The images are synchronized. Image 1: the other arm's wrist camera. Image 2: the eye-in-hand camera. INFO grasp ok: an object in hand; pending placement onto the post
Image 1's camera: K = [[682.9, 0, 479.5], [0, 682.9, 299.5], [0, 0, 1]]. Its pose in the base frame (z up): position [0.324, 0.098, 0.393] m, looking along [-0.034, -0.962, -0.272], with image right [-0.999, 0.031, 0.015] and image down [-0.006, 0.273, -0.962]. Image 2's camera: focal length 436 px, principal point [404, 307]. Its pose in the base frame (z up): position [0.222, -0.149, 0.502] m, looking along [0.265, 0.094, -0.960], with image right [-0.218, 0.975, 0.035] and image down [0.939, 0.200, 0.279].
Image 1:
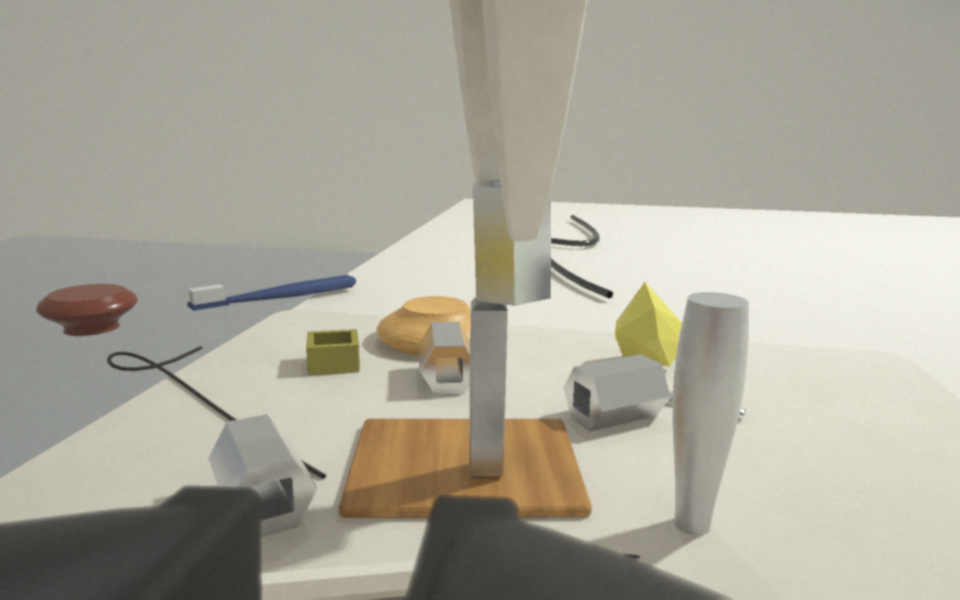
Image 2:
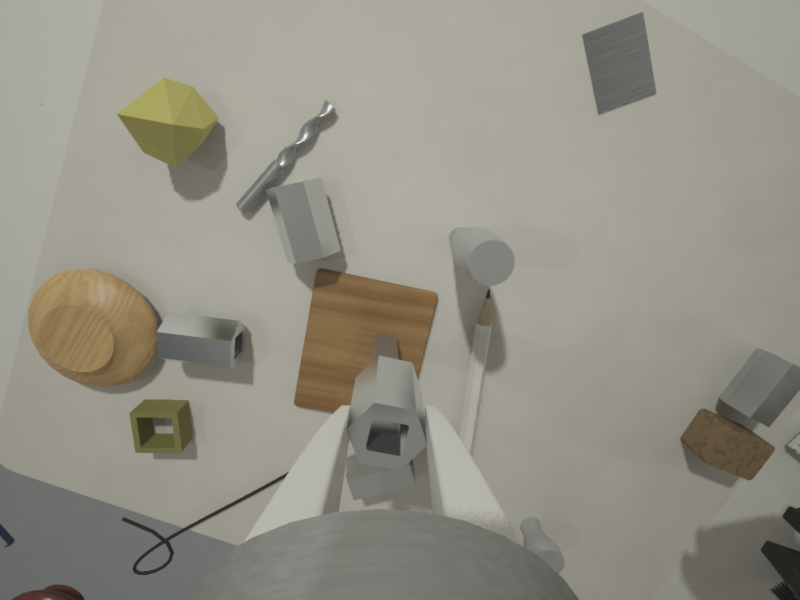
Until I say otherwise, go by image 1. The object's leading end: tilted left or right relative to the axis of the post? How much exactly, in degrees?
2° right
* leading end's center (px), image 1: [512, 294]
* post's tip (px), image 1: [489, 301]
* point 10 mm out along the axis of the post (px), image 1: [489, 273]
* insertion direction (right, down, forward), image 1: [-0.02, 0.96, 0.27]
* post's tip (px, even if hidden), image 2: [383, 397]
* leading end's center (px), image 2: [388, 384]
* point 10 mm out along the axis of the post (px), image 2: [382, 408]
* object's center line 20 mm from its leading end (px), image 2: [388, 409]
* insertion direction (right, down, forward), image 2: [-0.04, -0.28, 0.96]
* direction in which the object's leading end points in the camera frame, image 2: [-0.02, -0.32, 0.95]
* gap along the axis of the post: 2.7 mm
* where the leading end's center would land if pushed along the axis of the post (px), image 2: [388, 381]
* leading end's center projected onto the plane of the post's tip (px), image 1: [511, 302]
